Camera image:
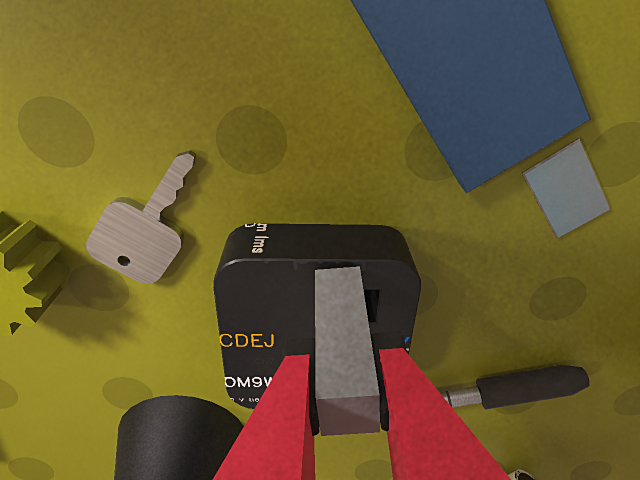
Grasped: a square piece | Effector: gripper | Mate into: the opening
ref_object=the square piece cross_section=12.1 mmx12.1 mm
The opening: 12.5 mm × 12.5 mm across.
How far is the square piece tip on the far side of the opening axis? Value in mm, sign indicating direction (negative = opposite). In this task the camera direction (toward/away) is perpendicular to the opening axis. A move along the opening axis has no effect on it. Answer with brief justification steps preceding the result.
Tip at [338, 285], opening at [356, 307]
Gap along the axis ≈ 3.2 mm
Pushed straight in, it lands at [337, 278]
Its miss has a component of 30.9 px toward the camera
Scale that way ≈ 2.73 px/mm
Offset = 30.9 / 2.73 = 11.3 mm
Final answer: -11.3
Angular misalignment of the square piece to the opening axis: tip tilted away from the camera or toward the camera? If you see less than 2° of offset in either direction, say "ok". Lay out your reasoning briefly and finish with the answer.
If it were straight, the square piece would be seen about 37° from end-on
It's seen about 40° from end-on
Its tail end leans 40 - 37 = 3° away from the camera, so its tip points toward the camera
Final answer: toward
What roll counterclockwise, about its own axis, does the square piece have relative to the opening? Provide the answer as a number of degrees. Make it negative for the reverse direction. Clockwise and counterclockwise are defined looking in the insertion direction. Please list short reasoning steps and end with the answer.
Across its tip, its midline runs from [316, 287] to [360, 283]
Matched to the opening, that would run from [316, 285] to [360, 285]
So it's rolled about 6° counterclockwise
Final answer: 6
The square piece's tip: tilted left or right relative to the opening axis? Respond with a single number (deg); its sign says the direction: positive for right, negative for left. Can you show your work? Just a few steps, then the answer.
Tip at [338, 285]
30 mm back along its center line: [345, 374]
If it were straight, that would be at [347, 369]
The difference has a component of 2.1 px left
At about 4.61 px/mm, that's 2.1 / 4.61 = 0.5 mm
Its tail end leans asin(0.5 / 30) = 1° that way, so its tip points right
Final answer: 1
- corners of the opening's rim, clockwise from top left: [336, 290], [379, 290], [375, 323], [334, 323]
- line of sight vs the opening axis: 40°
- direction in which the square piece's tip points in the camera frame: [-0.01, -0.55, 0.83]
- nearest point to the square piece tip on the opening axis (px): [357, 314]
